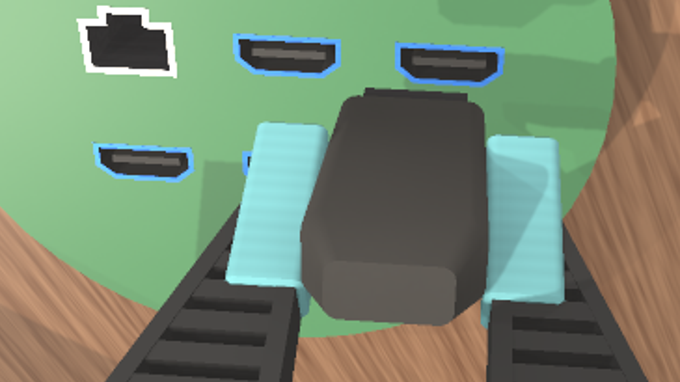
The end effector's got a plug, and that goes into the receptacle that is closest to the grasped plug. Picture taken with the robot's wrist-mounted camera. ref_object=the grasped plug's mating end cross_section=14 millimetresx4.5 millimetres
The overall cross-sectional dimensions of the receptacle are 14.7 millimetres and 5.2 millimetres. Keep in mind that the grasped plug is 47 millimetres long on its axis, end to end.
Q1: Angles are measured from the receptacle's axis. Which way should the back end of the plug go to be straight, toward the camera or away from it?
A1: Away from the camera, by 9.6°.
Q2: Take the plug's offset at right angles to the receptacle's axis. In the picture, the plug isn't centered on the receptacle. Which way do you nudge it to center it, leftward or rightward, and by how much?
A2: Rightward, 4 mm
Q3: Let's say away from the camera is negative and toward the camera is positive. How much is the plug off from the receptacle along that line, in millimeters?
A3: +1 mm
